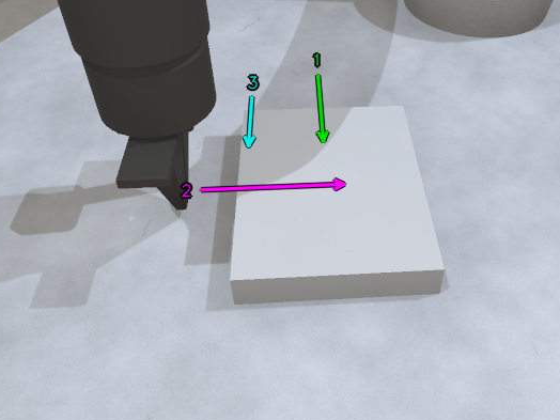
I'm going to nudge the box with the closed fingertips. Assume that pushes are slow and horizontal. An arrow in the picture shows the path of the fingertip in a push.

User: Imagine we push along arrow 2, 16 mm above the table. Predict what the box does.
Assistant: It slides along with almost no turn.
